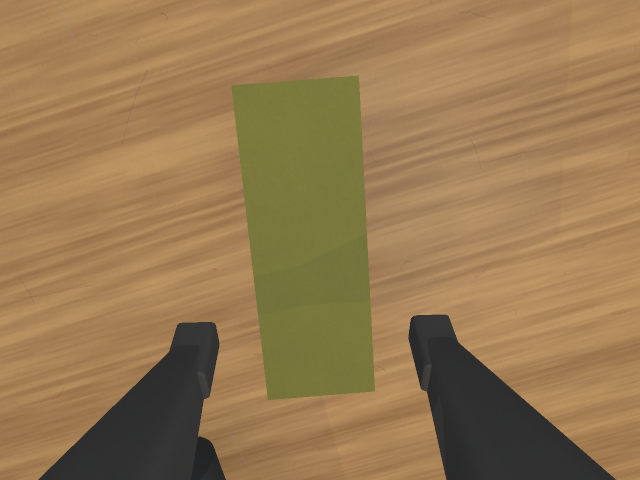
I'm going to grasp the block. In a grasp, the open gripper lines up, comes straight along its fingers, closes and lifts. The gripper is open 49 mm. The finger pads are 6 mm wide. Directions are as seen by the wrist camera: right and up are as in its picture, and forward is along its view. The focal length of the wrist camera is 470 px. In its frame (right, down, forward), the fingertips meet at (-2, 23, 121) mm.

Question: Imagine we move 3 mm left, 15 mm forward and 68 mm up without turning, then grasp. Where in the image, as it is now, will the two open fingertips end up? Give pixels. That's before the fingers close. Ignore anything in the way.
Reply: (218, 88) and (387, 84)

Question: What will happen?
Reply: It's held firmly, and lifts cleanly.

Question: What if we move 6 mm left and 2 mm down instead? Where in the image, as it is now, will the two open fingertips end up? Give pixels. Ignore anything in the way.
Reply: (193, 340) and (384, 334)

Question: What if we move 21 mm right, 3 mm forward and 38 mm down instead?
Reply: (301, 475) and (486, 467)

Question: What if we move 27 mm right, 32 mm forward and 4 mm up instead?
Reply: (324, 302) and (474, 297)
